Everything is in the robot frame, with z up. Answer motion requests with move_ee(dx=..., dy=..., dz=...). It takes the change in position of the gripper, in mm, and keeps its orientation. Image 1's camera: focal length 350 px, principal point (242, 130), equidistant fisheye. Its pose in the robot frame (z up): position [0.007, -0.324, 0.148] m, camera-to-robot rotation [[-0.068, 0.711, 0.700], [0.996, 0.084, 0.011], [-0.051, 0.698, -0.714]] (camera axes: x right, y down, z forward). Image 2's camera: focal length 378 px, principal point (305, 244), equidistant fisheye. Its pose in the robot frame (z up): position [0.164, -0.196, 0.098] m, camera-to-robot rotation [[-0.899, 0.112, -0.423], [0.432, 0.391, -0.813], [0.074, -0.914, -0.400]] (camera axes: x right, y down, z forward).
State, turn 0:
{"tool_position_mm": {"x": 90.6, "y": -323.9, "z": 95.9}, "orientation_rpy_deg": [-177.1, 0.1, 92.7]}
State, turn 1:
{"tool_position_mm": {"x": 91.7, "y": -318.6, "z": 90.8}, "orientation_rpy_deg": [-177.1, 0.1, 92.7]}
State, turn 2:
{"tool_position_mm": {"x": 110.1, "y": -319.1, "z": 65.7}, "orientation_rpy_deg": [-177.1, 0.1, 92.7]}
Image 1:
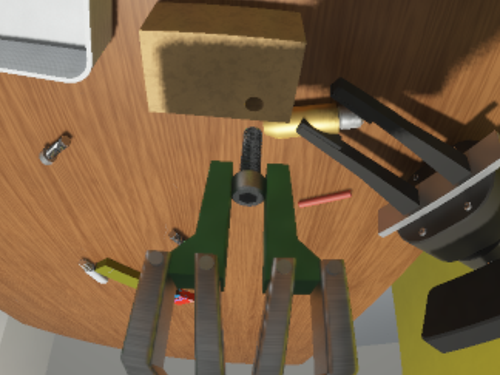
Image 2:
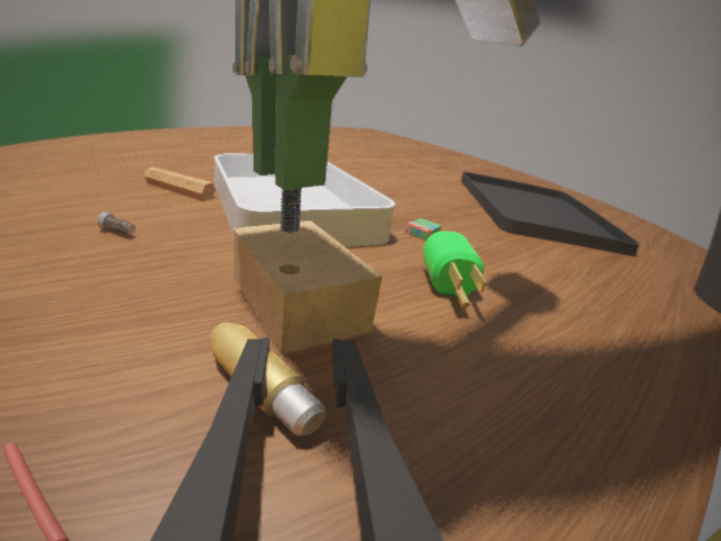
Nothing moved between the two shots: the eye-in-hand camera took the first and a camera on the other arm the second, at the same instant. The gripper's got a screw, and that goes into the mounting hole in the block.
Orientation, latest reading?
[-177.1, 0.1, 92.7]
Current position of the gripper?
{"x": 110.1, "y": -319.1, "z": 65.7}
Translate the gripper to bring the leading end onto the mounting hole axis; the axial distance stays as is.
move_ee(dx=-0.9, dy=0.0, dz=0.0)
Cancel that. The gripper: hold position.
move_ee(dx=0.0, dy=0.0, dz=0.0)
